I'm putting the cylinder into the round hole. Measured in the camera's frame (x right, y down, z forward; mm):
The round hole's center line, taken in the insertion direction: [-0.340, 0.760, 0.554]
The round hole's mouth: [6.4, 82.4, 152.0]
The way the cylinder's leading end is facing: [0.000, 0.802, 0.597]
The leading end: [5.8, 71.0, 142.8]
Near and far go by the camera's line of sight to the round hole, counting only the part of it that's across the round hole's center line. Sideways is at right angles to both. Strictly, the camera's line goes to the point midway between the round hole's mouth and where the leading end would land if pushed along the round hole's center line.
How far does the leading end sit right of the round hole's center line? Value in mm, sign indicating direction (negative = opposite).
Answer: -4
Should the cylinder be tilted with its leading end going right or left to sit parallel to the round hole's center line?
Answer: left
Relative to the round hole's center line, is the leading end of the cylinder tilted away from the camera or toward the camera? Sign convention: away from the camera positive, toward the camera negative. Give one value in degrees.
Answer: 13
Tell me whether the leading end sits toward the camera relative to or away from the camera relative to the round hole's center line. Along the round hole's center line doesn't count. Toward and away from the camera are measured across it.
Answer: toward
